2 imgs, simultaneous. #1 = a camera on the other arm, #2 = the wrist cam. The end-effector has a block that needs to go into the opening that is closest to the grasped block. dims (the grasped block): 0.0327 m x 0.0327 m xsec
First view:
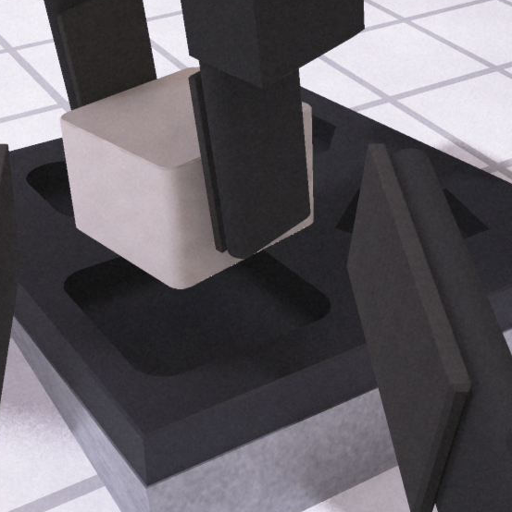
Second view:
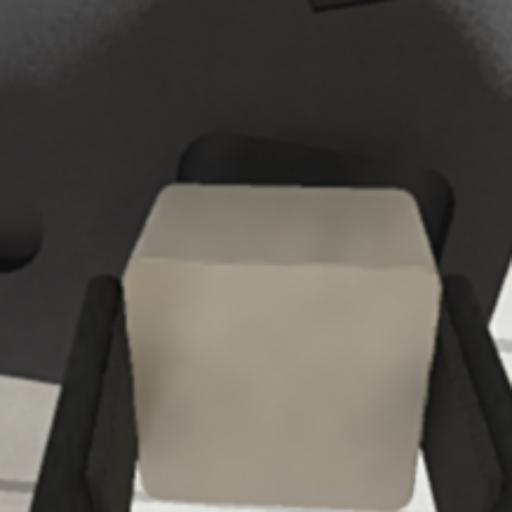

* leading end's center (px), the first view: (192, 223)
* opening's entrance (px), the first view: (192, 293)
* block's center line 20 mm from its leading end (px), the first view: (183, 124)
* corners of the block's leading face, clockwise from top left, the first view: (70, 225), (202, 167), (320, 221), (179, 294)
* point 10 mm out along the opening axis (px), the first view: (190, 247)
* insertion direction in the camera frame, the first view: [0.07, 0.89, 0.46]
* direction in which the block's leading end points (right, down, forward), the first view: [0.10, 0.88, 0.47]
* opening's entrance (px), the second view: (297, 277)
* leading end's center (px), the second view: (282, 301)
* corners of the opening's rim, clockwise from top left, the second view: (183, 124), (466, 173), (395, 409), (152, 367)
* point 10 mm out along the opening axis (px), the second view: (297, 307)
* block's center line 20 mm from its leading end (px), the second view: (278, 384)
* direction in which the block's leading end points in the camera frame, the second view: [0.07, -0.49, 0.87]
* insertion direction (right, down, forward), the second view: [0.07, -0.46, 0.89]
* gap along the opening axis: 13.2 mm
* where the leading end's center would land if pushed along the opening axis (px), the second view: (284, 262)
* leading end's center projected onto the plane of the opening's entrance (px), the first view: (195, 284)
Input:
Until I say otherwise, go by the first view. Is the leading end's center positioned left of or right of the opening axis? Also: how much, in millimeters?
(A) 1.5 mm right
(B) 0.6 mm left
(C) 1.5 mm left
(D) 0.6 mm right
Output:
D
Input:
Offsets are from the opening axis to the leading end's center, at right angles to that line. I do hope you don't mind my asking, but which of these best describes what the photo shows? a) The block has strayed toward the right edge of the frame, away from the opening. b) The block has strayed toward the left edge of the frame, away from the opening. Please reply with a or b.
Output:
a
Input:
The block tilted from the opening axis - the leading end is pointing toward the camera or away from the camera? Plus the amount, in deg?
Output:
away, 1°
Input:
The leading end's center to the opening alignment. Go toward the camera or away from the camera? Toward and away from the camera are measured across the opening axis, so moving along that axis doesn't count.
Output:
toward
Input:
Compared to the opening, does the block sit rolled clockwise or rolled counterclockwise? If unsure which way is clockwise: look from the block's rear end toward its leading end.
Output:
counterclockwise
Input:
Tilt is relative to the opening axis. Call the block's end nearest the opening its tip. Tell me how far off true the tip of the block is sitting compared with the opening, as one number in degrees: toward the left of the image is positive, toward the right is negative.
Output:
-2°
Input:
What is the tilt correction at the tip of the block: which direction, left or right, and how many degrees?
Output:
Left, 2°
